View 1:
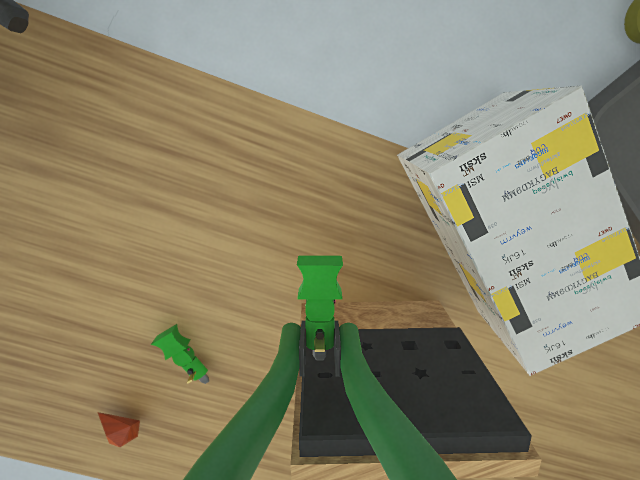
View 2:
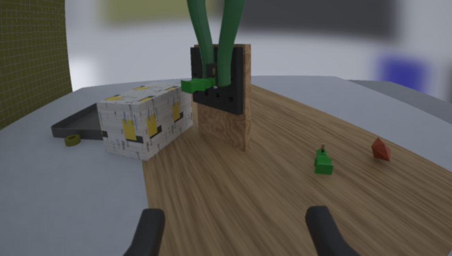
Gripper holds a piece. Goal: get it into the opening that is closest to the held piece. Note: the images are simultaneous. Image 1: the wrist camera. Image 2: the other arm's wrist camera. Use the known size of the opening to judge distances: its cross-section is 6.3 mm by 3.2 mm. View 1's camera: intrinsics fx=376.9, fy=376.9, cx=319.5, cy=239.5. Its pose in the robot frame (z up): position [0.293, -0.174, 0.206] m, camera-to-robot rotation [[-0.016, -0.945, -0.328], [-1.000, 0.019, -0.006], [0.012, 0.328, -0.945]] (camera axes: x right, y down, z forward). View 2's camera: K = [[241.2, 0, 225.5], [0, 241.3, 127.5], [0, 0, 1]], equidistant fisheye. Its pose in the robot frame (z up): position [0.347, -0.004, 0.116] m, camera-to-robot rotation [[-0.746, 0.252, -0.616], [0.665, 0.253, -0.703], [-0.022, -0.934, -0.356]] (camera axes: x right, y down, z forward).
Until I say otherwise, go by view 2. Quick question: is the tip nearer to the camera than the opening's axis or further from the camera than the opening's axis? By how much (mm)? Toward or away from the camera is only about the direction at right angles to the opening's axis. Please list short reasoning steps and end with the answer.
View 2: tip at [224, 79], opening at [230, 79]
View 1: tip at [320, 359], opening at [324, 375]
Let g be the gap along the axis, d the offset away from view 2's camera, and s the offset downward in view 2
s ≈ -0.7 mm
In view 2 it looks 5.2 mm out along the axis: 0.74 g + 0.67 d = 5.2
In view 1 it looks -1.8 mm across the axis (right is positive): 0.97 d - 0.23 s = -1.8
Solving: g = 8.9 mm, d = -2.0 mm
So: 2.0 mm nearer
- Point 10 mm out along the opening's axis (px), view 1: [324, 354]
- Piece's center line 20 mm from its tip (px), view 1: [320, 315]
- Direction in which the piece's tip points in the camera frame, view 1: [0.00, 0.95, 0.32]
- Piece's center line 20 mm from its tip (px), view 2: [207, 82]
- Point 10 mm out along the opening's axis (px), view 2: [222, 80]
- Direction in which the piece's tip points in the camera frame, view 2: [0.76, -0.26, 0.60]
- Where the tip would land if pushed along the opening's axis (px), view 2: [231, 78]
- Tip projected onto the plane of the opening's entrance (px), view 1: [320, 377]
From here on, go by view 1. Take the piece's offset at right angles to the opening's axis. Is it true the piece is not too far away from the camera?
Yes
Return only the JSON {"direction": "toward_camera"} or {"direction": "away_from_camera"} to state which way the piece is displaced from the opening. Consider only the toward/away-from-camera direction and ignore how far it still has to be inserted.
{"direction": "toward_camera"}
